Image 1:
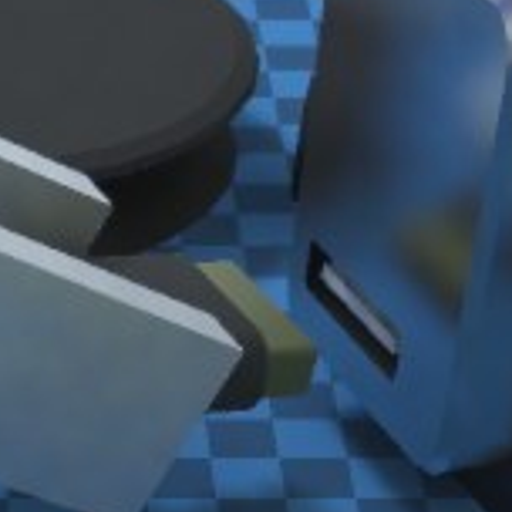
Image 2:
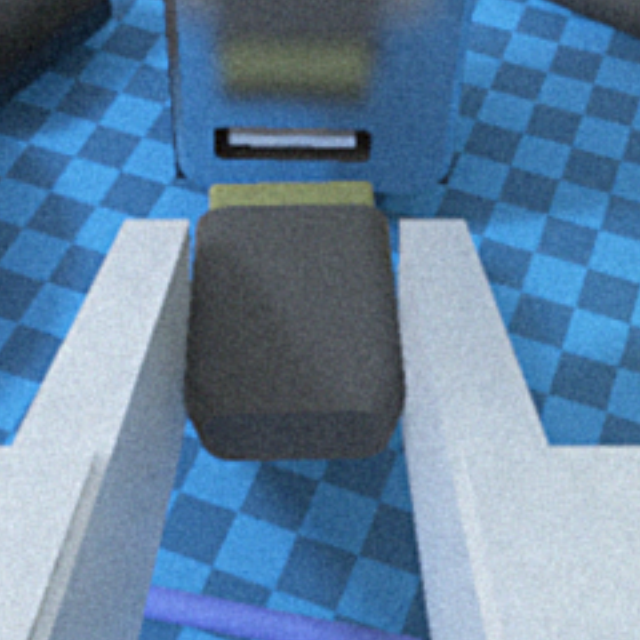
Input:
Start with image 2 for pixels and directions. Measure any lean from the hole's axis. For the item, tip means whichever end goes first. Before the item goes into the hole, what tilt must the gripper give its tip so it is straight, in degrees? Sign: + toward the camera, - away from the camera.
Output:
+9.7°
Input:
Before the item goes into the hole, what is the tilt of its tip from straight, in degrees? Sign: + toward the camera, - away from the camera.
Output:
-9.7°
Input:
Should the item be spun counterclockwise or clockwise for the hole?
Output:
Clockwise
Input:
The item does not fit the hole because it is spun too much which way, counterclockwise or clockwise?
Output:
counterclockwise
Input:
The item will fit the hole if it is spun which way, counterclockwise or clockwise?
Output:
clockwise
